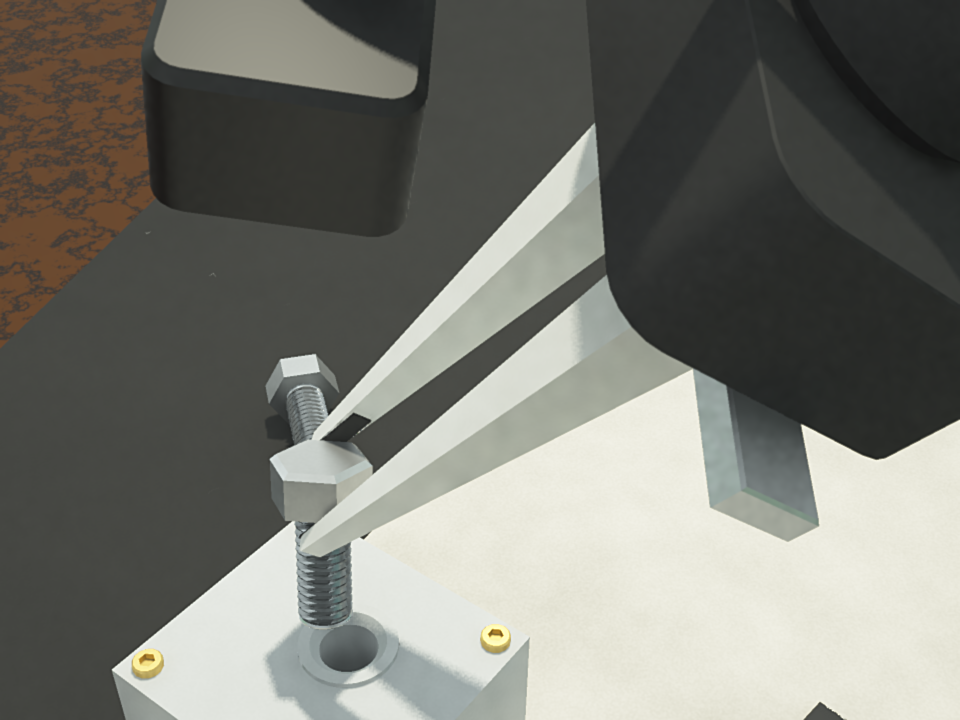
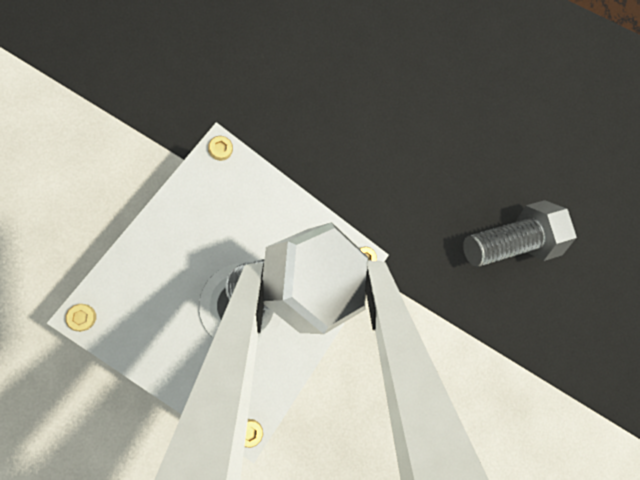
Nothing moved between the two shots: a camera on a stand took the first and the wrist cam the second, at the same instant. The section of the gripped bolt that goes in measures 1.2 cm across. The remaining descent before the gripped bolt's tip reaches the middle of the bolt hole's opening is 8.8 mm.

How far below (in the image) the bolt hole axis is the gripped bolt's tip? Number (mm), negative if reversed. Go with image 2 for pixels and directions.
-4.4
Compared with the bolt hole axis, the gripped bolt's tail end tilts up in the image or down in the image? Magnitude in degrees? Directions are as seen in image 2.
0°
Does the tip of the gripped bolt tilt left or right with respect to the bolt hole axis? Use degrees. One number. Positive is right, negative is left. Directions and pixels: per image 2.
-17
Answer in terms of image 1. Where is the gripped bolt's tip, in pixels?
[325, 615]
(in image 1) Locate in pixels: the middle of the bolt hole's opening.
[348, 642]
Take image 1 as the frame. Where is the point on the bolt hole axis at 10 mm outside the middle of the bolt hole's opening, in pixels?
[345, 612]
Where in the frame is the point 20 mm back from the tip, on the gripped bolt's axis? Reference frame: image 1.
[323, 534]
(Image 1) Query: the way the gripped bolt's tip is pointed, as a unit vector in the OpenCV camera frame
[-0.02, 0.94, 0.35]
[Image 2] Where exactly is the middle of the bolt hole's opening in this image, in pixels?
[242, 305]
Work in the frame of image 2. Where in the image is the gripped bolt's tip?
[246, 286]
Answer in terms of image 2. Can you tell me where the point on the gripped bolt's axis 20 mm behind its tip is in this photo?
[285, 282]
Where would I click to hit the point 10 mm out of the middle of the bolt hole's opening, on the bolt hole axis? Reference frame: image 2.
[247, 304]
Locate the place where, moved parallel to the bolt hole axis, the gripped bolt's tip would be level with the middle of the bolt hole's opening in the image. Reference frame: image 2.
[242, 288]
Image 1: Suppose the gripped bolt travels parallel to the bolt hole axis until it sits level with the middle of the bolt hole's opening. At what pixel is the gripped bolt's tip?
[328, 642]
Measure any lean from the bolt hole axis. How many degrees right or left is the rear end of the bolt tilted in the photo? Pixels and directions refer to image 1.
3° right.
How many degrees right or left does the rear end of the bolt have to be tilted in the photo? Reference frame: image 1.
3° left.
